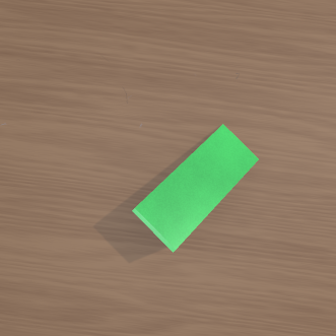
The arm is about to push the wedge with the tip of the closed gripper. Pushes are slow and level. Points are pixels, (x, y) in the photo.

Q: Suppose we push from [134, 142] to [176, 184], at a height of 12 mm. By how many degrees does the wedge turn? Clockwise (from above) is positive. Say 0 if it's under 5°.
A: 0
